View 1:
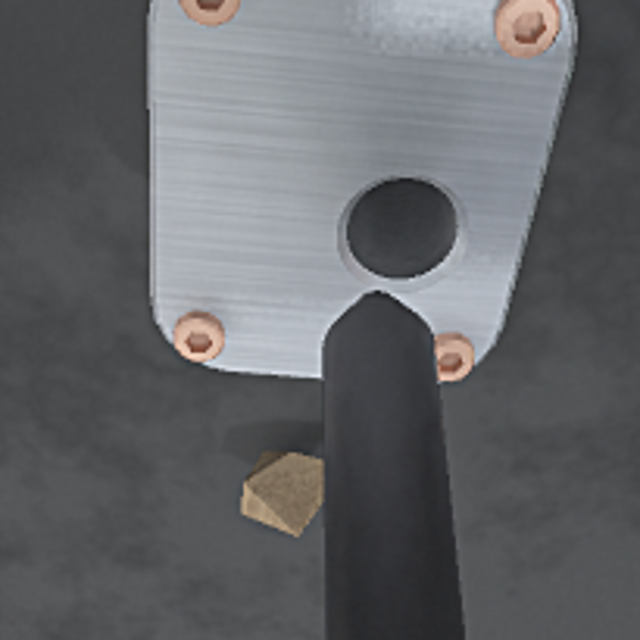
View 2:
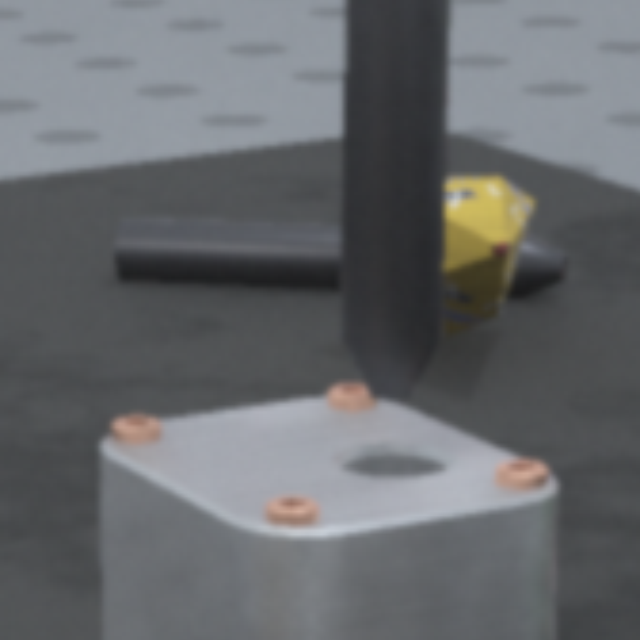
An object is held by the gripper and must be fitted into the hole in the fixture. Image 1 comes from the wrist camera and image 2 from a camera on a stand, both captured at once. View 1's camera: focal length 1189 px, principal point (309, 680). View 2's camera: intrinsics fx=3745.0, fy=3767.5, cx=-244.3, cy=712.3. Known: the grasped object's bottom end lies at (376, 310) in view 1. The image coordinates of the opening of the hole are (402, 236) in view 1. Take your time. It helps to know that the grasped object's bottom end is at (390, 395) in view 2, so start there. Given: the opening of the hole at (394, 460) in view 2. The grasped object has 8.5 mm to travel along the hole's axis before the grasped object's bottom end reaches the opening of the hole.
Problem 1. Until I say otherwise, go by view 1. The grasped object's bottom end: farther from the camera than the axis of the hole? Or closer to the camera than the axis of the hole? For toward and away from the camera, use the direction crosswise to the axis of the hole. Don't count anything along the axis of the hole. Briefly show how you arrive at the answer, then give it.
View 1: tip at (376, 310), hole at (402, 236)
View 2: tip at (390, 395), hole at (394, 460)
Let g be the gap along the axis, d the offset away from view 1's camera, and s the offset to the right in view 1
s ≈ -3.2 mm
In view 1 it looks 6.7 mm out along the axis: 0.53 g + 0.85 d + 0.02 s = 6.7
In view 2 it looks 7.0 mm out along the axis: 0.96 g - 0.2 d + 0.19 s = 7.0
Solving: g = 8.5 mm, d = 2.7 mm
Final answer: farther
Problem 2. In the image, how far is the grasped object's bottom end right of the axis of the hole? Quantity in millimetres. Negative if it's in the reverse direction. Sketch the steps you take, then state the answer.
Tip at (376, 310), hole at (402, 236)
Gap along the axis ≈ 8.5 mm
Pushed straight in, it lands at (373, 261)
Its miss has a component of 30.9 px left
Scale that way ≈ 9.56 px/mm
Offset = 30.9 / 9.56 = 3.2 mm
Final answer: -3.2
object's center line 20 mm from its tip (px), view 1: (383, 442)
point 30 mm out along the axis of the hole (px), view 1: (418, 427)
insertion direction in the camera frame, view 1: [0.00, -0.79, 0.61]
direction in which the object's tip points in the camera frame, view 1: [0.00, -0.79, 0.61]
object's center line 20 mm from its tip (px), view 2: (393, 216)
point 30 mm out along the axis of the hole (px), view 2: (399, 194)
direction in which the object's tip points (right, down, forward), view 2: [0.04, 0.94, 0.34]
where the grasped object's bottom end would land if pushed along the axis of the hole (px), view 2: (388, 470)
